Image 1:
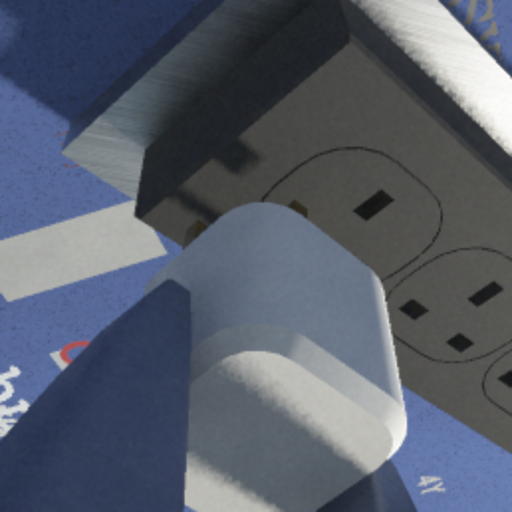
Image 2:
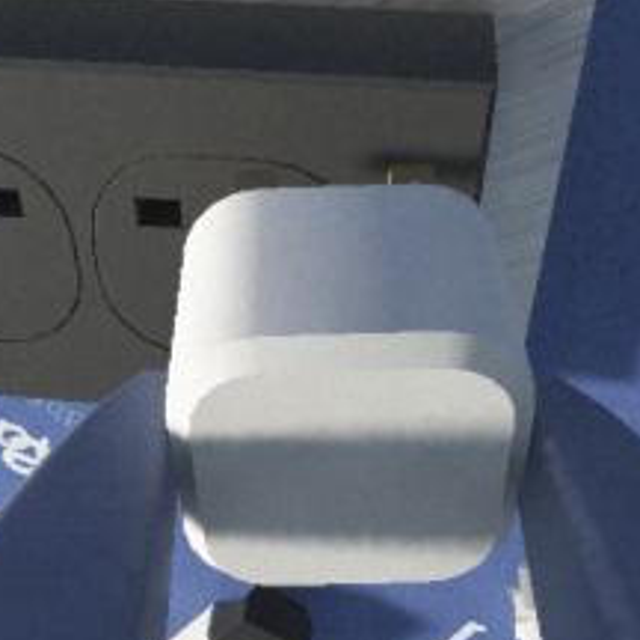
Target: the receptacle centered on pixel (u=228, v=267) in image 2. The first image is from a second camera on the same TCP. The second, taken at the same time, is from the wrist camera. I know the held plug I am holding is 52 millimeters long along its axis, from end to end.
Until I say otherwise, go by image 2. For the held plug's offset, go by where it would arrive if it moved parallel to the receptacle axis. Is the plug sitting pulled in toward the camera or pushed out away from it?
Pulled in toward the camera, 15 mm.

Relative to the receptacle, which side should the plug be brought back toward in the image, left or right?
Left

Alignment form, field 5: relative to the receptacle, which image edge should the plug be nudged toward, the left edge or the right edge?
Left edge

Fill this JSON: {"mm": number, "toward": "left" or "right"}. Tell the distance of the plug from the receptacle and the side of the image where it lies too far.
{"mm": 15, "toward": "right"}

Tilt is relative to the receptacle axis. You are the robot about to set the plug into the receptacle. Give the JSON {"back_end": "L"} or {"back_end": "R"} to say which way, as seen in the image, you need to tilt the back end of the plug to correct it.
{"back_end": "L"}

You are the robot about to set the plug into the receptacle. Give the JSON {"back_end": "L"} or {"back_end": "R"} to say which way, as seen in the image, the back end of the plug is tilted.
{"back_end": "R"}

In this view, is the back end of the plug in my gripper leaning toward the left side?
No

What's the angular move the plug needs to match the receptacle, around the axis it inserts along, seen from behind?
2 degrees clockwise

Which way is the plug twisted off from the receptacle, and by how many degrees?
Counterclockwise, 2°
